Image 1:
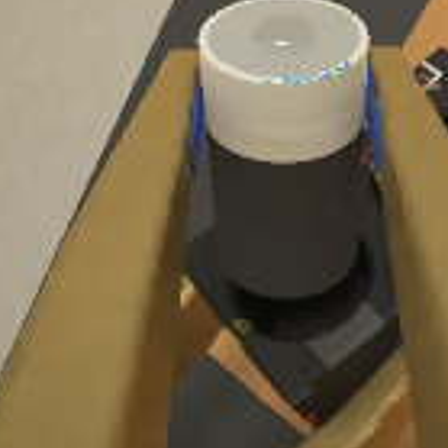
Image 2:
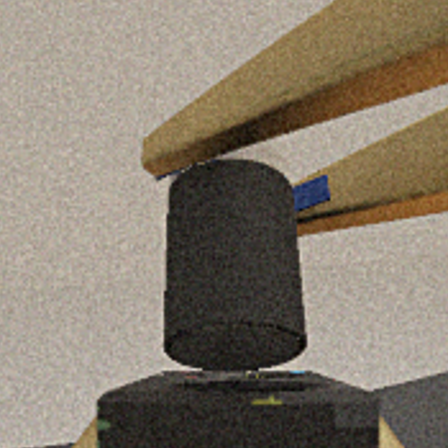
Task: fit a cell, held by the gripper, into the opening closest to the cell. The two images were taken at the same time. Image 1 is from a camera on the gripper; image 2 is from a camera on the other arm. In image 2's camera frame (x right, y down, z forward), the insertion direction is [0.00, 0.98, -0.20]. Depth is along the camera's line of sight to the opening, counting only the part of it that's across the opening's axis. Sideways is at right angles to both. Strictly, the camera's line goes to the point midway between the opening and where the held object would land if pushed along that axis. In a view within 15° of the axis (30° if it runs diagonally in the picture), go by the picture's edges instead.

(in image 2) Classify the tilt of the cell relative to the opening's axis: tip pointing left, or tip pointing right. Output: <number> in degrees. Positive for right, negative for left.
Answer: 2
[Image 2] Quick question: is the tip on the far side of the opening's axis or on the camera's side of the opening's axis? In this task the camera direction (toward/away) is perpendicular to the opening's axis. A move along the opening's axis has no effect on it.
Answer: far side
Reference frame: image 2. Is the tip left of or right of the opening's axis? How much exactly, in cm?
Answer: 0.37 cm left
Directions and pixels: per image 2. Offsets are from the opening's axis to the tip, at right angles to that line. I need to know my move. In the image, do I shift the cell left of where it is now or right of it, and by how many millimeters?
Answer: Right of it, 3.7 mm
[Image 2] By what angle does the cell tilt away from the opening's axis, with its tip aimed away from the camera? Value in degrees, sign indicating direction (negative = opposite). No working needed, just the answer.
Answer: -21
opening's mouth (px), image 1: (299, 275)
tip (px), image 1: (287, 247)
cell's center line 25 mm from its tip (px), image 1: (285, 171)
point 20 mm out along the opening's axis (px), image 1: (274, 238)
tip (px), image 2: (235, 350)
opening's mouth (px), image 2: (251, 385)
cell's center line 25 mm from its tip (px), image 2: (232, 255)
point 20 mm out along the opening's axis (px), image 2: (251, 297)
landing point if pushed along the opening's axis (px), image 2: (235, 385)
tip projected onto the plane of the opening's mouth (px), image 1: (296, 261)
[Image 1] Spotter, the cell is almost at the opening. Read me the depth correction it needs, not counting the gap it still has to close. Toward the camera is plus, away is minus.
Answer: +3.9 mm
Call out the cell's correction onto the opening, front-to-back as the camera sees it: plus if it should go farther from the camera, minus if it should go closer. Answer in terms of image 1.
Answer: -3.9 mm
